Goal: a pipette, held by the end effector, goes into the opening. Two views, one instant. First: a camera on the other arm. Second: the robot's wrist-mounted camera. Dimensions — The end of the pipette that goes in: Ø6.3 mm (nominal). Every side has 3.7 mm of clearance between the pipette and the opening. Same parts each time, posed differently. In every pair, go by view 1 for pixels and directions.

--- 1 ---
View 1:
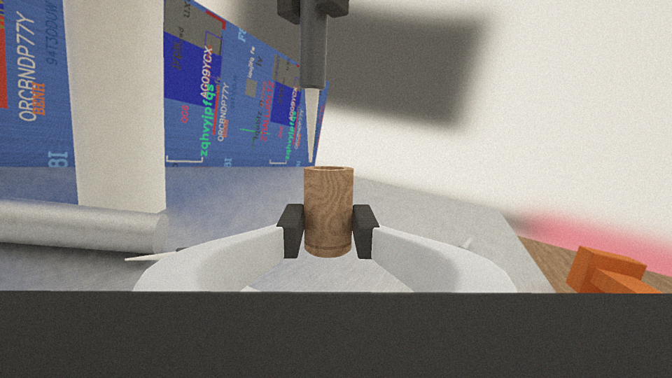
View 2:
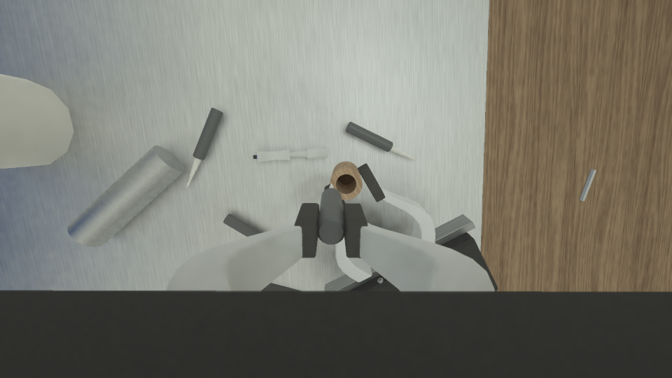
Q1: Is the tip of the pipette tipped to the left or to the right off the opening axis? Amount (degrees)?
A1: Left, 2°

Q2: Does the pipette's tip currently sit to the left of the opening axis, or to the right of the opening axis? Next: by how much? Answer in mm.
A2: Left, 8.3 mm

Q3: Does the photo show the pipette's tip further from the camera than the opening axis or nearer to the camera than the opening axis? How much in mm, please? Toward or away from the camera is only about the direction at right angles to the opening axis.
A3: Further, 5.5 mm
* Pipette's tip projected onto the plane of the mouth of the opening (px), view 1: [310, 166]

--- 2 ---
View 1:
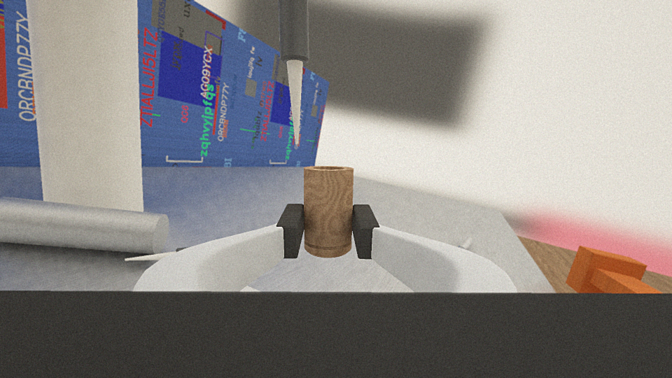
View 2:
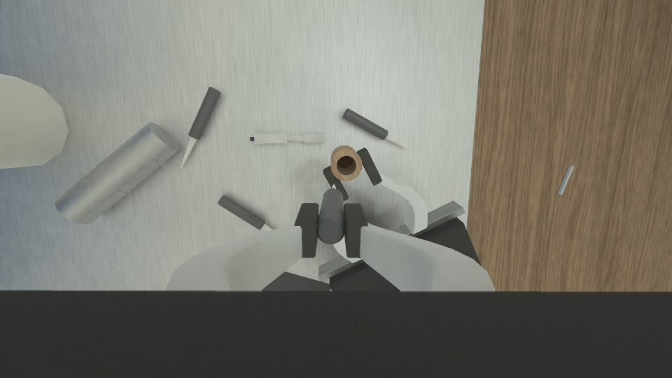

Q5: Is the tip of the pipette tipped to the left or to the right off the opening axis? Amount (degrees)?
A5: Right, 1°

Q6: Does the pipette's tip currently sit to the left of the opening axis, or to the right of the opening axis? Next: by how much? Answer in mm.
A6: Left, 13.5 mm

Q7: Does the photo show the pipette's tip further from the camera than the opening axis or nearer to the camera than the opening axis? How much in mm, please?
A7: Nearer, 5.3 mm
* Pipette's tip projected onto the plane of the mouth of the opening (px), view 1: [297, 169]
